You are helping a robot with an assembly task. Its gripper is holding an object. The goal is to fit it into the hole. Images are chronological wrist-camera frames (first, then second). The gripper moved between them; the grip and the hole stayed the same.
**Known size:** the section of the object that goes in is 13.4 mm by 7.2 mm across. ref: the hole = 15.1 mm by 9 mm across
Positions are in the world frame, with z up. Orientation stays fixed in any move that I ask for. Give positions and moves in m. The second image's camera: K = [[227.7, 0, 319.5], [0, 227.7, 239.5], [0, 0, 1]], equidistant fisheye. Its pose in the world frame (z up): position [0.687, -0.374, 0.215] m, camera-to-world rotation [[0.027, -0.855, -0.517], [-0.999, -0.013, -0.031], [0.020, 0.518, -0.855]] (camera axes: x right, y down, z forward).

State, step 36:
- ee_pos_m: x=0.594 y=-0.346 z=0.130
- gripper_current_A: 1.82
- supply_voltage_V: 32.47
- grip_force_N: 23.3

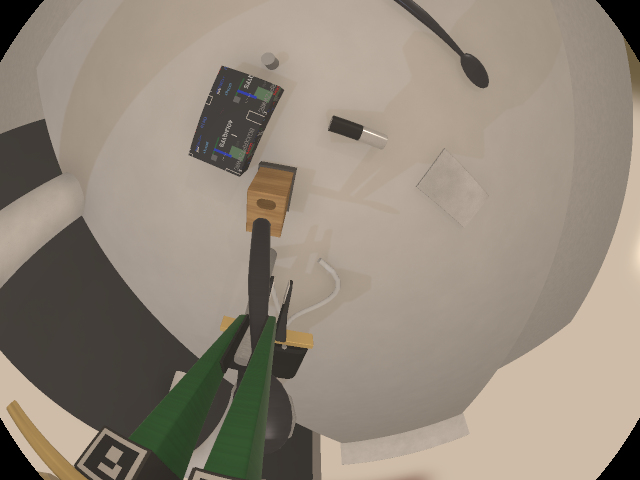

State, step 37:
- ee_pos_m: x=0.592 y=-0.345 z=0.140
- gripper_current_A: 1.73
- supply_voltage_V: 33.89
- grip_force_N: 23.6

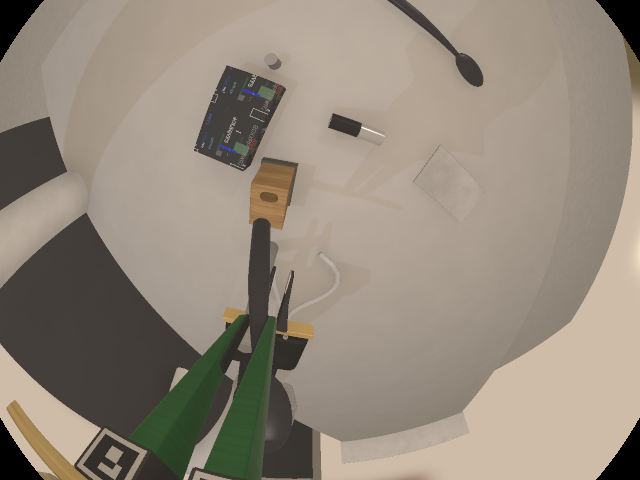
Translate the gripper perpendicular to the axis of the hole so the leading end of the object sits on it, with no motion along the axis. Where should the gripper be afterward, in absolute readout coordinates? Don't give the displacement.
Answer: x=0.600 y=-0.347 z=0.142
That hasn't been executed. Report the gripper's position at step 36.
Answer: x=0.594 y=-0.346 z=0.130
